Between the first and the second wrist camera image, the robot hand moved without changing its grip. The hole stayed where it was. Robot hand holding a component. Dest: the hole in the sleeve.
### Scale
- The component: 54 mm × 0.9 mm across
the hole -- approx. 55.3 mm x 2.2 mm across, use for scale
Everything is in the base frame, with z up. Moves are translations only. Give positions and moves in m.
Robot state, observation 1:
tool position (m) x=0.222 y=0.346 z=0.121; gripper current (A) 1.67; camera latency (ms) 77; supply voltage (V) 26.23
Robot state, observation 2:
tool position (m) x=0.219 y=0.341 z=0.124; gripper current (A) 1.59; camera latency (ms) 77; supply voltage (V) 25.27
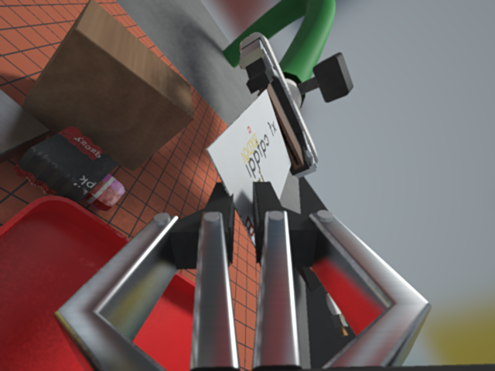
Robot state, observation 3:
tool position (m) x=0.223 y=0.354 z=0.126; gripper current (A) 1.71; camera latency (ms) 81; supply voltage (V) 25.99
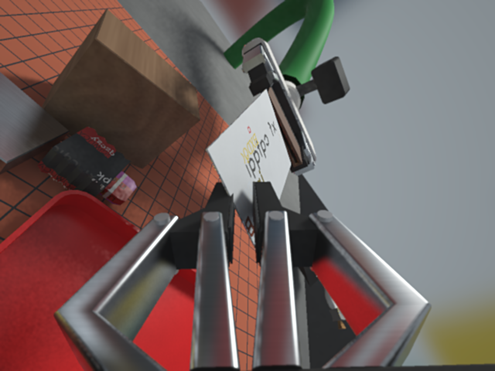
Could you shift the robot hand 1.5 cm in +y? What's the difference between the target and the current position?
x=0.000 y=0.015 z=0.000
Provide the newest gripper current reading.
1.71 A
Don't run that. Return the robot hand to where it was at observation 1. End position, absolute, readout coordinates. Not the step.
x=0.222 y=0.346 z=0.121
